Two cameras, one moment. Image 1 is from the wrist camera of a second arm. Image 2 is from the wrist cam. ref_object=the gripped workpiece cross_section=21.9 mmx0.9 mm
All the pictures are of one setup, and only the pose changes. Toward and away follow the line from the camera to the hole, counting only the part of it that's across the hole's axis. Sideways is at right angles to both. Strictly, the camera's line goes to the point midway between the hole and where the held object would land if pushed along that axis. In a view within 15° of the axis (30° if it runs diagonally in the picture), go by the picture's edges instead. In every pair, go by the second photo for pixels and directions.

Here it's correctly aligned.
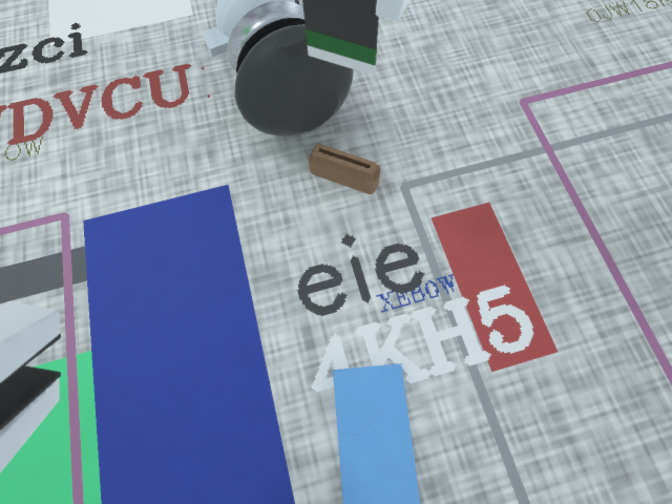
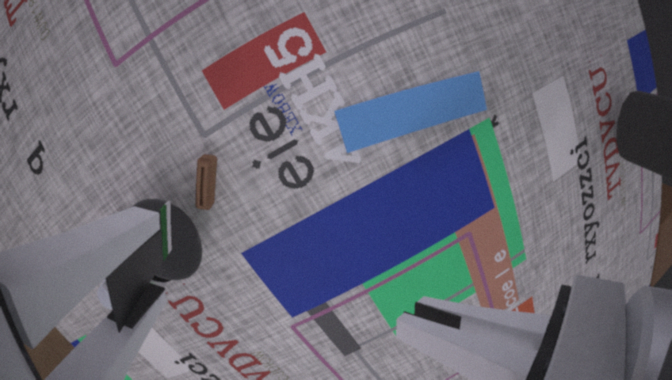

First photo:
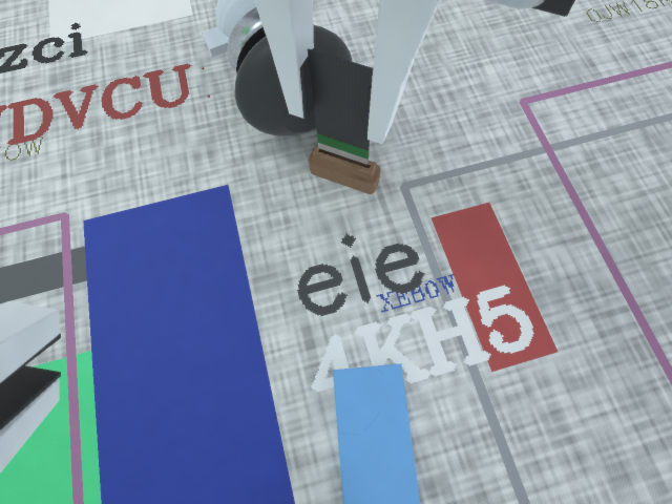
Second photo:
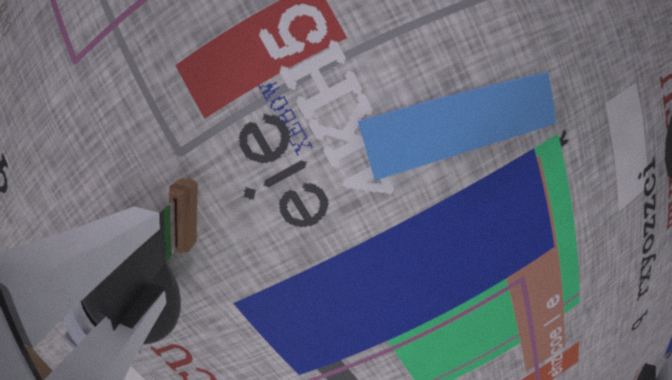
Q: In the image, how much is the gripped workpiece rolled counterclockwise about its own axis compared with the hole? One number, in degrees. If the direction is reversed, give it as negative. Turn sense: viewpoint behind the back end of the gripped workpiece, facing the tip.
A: 0

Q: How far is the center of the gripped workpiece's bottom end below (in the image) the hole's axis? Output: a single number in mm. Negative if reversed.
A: 0

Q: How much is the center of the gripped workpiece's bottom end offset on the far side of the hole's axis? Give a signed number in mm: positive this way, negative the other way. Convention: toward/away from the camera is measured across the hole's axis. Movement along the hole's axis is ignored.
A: 0

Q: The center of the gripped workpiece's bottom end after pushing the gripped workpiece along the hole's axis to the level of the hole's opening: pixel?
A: [175, 225]

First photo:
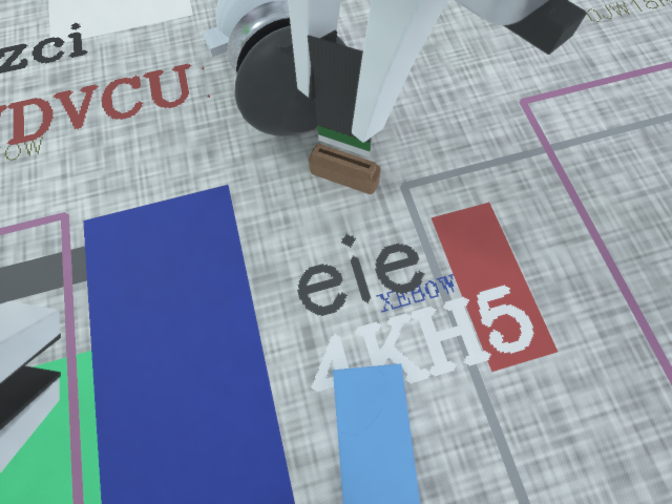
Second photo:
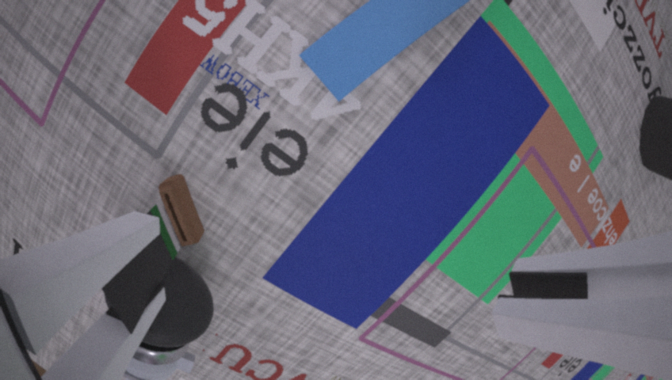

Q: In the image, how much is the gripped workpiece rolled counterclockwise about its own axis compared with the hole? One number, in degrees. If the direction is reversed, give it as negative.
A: 0

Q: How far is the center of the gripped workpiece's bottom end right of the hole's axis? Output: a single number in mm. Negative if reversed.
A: 0

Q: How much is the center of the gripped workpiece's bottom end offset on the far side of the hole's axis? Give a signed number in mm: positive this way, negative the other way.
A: 0

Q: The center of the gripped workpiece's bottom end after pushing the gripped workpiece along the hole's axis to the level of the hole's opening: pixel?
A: [174, 218]
